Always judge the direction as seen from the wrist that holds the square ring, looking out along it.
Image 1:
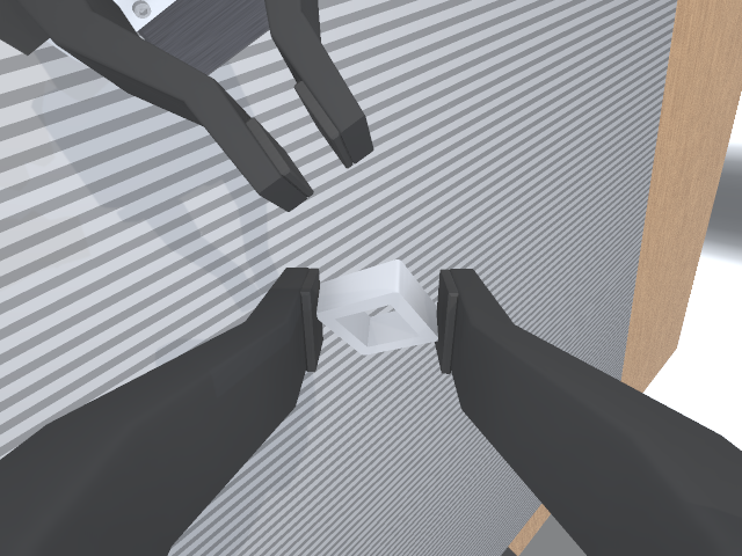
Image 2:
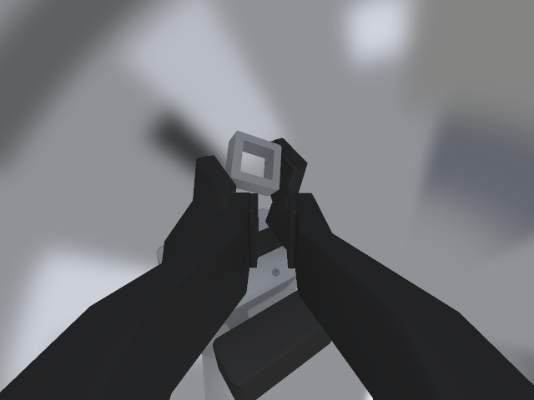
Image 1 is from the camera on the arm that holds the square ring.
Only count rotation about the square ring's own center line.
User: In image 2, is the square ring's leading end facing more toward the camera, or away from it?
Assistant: Toward
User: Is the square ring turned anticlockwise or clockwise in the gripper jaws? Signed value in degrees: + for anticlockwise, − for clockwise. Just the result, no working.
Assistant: 30
